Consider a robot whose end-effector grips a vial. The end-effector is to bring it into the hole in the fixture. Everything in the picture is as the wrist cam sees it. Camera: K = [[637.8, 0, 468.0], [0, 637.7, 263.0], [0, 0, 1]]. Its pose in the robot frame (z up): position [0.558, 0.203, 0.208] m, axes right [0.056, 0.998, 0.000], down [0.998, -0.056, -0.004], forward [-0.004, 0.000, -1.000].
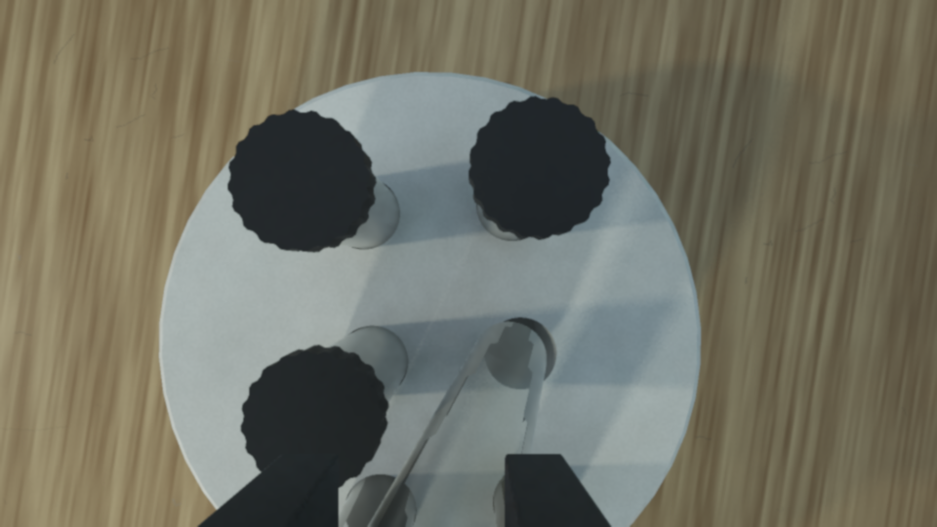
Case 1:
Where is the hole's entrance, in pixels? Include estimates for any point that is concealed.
(520, 353)

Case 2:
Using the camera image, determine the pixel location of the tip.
(510, 356)

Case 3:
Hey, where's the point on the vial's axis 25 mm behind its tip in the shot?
(496, 393)

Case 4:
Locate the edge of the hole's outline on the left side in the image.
(484, 353)

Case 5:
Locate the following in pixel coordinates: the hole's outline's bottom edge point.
(520, 389)

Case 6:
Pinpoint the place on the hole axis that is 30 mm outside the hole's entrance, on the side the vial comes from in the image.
(532, 374)

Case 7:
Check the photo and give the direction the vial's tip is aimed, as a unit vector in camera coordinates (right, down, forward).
[0.17, -0.15, 0.97]

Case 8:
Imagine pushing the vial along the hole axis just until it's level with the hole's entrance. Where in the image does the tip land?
(508, 352)

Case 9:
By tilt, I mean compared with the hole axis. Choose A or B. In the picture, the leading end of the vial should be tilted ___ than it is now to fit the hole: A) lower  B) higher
A

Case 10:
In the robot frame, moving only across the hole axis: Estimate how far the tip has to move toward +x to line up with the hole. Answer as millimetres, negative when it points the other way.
0

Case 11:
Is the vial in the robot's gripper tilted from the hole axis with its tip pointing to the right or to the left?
Right

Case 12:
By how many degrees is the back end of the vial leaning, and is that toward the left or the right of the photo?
10°, toward the left.

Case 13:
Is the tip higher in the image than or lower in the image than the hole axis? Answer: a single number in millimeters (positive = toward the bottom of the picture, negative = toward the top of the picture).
0

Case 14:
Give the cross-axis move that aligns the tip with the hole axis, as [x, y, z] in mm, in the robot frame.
[0.4, 3.0, 0.0]

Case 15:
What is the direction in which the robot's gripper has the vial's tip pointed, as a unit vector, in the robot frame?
[-0.14, 0.18, -0.97]
